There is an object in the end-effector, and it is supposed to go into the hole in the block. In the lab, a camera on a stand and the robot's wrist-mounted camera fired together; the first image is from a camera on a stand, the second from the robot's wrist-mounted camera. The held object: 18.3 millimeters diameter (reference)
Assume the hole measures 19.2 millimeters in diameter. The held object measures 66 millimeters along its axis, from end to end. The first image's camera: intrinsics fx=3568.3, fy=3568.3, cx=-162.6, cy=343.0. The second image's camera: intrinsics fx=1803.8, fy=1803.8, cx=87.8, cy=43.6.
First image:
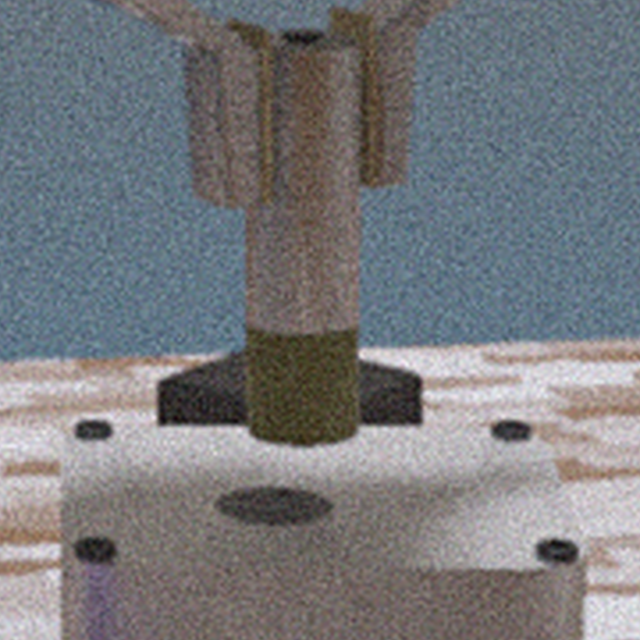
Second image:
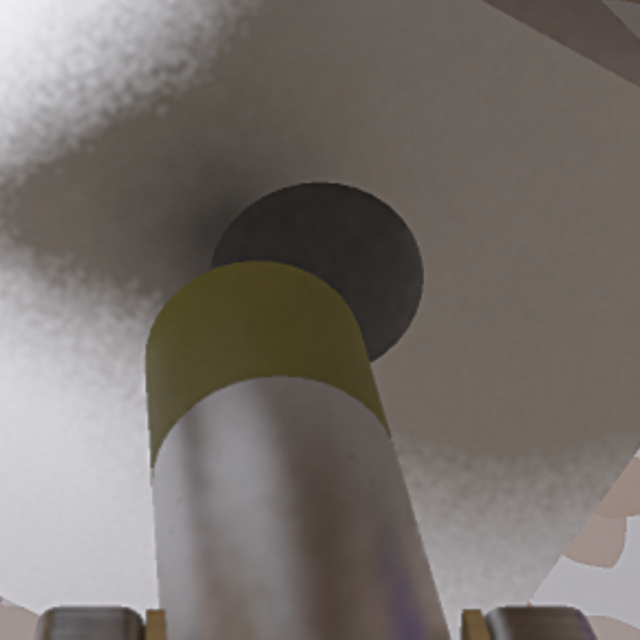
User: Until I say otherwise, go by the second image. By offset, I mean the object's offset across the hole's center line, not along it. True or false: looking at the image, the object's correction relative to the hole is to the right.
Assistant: True
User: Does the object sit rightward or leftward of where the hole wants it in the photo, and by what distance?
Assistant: Leftward, 6.7 mm
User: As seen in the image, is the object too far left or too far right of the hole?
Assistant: Too far left
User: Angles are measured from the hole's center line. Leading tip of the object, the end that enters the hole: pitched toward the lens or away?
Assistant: Toward the lens
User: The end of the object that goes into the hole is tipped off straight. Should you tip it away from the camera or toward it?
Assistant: away
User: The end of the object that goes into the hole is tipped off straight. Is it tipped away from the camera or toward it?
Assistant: toward
